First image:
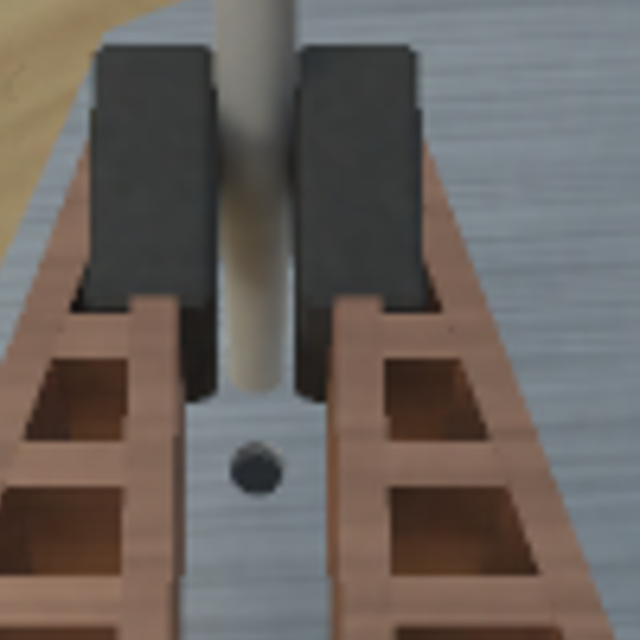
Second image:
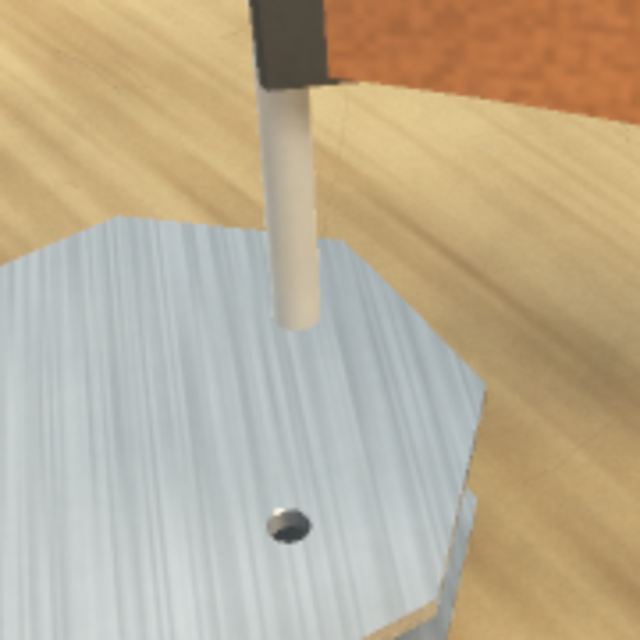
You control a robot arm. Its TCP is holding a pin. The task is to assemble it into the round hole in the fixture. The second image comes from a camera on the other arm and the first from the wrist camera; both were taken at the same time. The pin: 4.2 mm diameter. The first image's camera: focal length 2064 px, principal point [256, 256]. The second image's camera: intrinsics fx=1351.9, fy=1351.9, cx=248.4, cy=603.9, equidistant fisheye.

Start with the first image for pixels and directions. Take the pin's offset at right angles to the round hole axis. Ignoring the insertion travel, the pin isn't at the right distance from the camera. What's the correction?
Move it farther from the camera.

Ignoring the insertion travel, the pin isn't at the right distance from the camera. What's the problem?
It's too close to the camera.

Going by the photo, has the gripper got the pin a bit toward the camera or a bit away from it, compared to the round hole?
A bit toward the camera, 2.3 mm.
